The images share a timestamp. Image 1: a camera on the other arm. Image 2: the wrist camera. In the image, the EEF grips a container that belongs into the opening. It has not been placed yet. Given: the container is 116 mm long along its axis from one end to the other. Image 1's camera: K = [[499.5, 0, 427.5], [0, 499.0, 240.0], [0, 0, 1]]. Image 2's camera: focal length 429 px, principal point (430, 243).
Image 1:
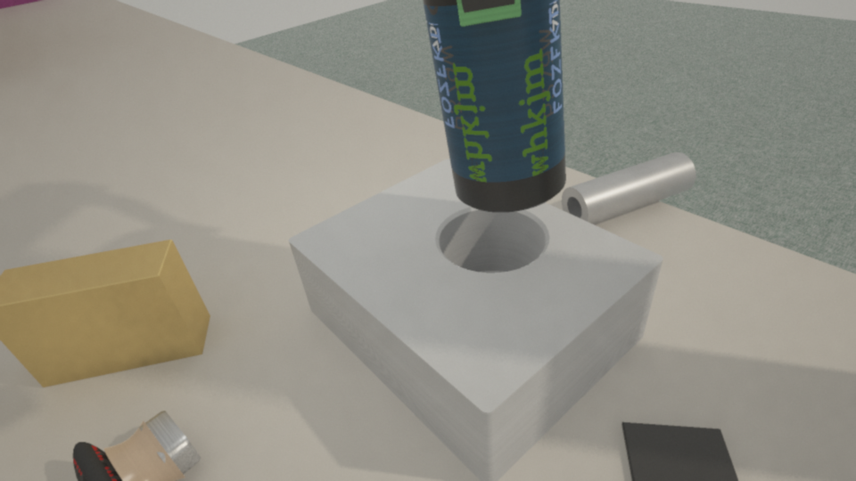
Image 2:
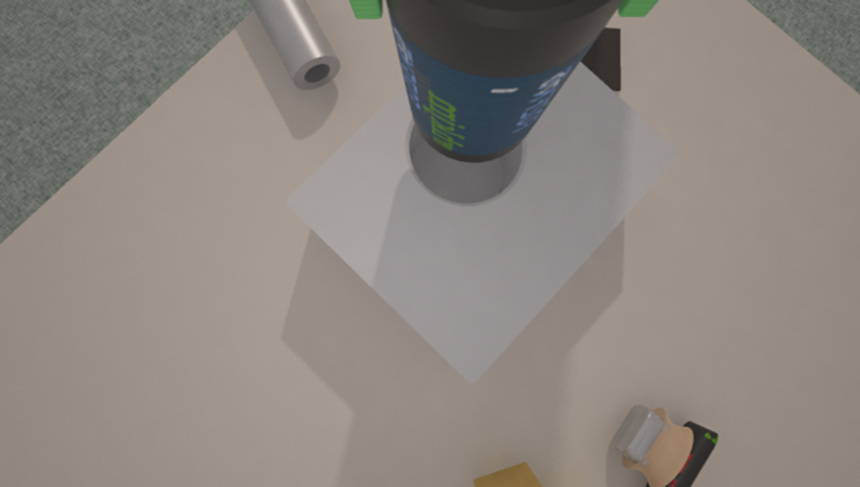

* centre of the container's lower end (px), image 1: (509, 186)
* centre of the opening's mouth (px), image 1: (491, 235)
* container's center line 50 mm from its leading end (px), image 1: (499, 90)
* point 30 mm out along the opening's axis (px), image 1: (490, 189)
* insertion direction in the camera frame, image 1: [0.09, 0.79, 0.61]
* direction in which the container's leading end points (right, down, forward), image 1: [0.18, 0.83, 0.53]
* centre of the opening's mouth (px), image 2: (466, 146)
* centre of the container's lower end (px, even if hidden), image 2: (473, 100)
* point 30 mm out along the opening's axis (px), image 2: (475, 122)
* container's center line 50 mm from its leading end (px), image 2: (484, 46)
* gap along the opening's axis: 31 mm
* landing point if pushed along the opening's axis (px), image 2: (465, 127)
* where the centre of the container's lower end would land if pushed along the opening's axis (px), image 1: (509, 234)

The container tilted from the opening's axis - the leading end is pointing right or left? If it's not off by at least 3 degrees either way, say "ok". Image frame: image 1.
right

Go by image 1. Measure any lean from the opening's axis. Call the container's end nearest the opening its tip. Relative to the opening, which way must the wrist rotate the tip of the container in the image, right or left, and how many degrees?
Left, 5.9 degrees

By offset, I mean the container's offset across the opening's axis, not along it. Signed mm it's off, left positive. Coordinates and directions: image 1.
-10 mm

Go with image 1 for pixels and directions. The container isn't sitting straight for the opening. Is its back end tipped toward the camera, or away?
Away
